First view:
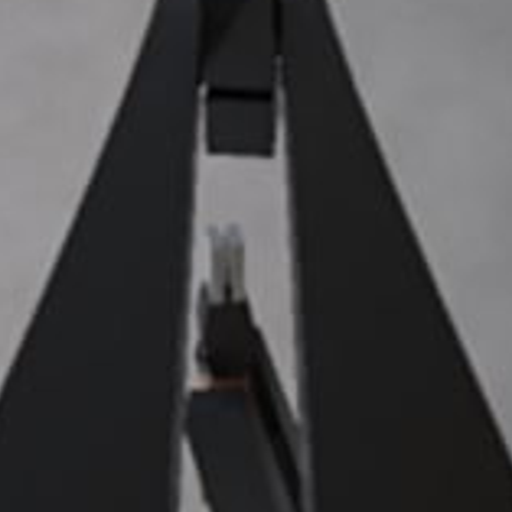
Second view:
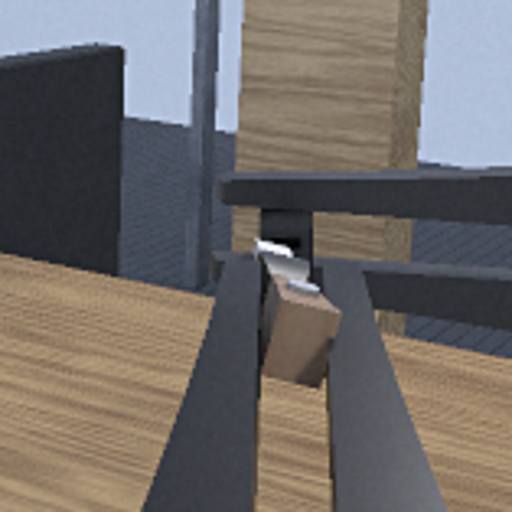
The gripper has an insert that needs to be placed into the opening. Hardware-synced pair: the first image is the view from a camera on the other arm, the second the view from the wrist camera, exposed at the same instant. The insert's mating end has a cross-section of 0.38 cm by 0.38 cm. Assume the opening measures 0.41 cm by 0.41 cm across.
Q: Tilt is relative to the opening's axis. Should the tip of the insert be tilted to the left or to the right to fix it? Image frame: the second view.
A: The tip should be tilted to the right.
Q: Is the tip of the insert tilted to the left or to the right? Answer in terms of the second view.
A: The tip is tilted to the left.
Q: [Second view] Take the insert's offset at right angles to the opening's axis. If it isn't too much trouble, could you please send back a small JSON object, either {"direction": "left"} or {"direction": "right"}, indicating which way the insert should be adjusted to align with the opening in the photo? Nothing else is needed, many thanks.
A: {"direction": "right"}
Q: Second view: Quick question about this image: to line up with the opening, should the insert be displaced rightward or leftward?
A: It should be displaced rightward.
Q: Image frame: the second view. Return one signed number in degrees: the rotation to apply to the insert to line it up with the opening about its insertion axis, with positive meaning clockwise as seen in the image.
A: -16
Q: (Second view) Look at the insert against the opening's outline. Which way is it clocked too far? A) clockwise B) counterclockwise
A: A
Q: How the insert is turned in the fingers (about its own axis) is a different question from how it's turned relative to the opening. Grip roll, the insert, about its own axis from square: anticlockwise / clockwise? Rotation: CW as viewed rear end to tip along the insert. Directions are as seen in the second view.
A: clockwise
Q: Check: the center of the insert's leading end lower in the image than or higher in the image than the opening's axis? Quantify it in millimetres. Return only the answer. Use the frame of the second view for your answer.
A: 2.6 mm higher
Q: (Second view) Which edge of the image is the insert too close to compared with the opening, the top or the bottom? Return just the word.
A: top
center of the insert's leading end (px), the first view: [224, 235]
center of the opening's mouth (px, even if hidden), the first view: [243, 136]
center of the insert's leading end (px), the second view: [268, 259]
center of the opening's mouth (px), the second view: [286, 253]
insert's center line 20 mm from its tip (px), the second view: [283, 299]
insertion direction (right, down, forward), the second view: [-0.03, -0.14, 0.99]
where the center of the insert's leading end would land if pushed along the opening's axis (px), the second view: [269, 233]
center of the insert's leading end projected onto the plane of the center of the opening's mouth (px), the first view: [220, 122]
